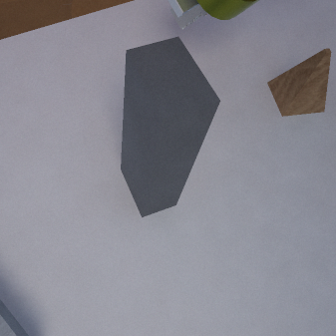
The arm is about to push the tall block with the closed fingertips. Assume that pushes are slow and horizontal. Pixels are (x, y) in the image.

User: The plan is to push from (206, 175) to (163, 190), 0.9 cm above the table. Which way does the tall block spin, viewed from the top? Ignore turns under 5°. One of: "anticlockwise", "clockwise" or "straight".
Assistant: clockwise
